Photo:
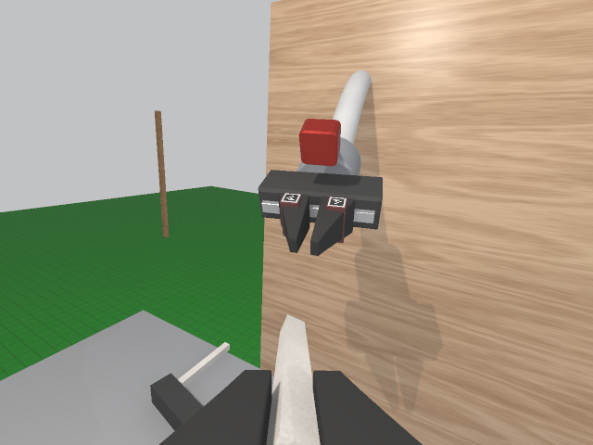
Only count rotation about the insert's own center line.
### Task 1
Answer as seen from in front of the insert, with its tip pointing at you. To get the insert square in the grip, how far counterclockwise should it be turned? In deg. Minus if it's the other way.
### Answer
-22
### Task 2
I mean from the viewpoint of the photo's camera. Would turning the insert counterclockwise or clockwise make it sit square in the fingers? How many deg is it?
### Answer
counterclockwise, 22°
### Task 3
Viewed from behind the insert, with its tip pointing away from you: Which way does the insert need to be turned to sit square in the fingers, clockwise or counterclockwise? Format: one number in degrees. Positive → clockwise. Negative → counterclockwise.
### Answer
-22
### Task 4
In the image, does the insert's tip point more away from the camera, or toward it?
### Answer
away
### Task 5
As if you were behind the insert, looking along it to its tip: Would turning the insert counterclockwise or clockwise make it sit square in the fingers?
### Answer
counterclockwise
